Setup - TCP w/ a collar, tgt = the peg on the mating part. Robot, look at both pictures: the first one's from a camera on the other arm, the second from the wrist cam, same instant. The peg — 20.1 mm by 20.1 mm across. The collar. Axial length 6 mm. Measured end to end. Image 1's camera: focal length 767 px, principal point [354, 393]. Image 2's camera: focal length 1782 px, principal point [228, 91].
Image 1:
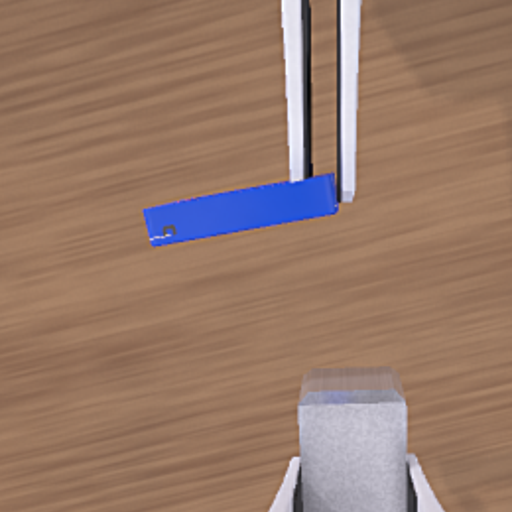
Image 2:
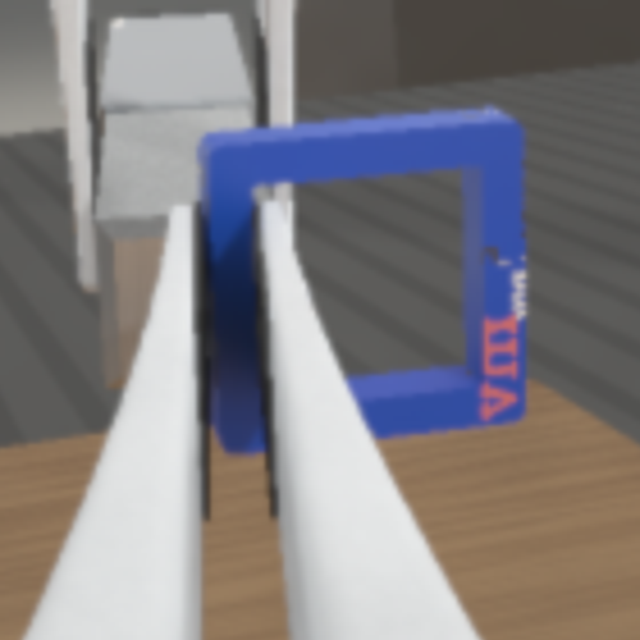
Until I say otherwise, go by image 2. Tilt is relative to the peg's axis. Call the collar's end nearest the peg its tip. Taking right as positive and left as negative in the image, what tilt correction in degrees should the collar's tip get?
8.3°
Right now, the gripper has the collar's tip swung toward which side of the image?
Left
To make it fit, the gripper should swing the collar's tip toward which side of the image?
Right
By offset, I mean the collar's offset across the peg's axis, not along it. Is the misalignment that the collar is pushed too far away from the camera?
No
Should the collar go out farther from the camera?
Yes
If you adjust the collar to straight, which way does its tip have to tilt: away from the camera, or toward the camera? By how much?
Away from the camera, 1.8 degrees
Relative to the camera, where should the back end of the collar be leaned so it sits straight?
Toward the camera
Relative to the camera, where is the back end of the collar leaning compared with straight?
Away from the camera
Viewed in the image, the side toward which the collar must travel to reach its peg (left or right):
Left
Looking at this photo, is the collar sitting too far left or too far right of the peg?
It's sitting too far right.
